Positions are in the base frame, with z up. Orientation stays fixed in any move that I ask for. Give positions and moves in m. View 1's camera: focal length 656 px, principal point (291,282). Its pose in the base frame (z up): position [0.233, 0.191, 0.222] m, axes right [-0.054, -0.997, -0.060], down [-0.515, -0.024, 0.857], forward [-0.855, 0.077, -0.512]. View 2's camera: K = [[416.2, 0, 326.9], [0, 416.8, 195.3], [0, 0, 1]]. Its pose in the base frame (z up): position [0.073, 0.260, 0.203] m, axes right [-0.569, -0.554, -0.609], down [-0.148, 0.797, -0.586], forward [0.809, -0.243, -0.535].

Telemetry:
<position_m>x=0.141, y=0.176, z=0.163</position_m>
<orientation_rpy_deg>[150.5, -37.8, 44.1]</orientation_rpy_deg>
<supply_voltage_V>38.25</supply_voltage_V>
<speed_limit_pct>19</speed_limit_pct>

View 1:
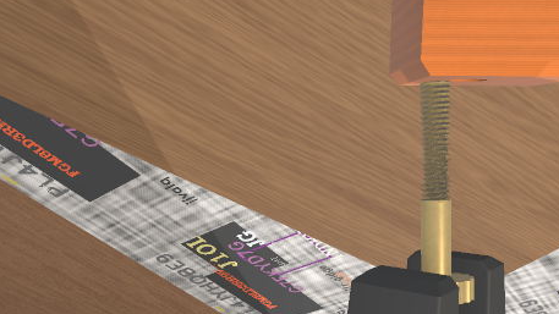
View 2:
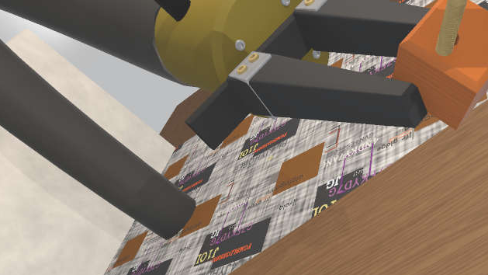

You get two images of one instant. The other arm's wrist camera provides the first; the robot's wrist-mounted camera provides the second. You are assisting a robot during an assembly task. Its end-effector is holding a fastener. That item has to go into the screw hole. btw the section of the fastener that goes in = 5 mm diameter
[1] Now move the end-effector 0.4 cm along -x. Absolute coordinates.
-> x=0.137, y=0.176, z=0.163

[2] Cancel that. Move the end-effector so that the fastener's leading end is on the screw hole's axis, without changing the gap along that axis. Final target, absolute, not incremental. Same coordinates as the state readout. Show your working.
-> Now at x=0.141, y=0.176, z=0.163
Move by x=0.000, y=-0.005, z=0.000
x: 0.141 + 0.000 = 0.141
y: 0.176 - 0.005 = 0.171
z: 0.163 + 0.000 = 0.163
Answer: x=0.141, y=0.171, z=0.163
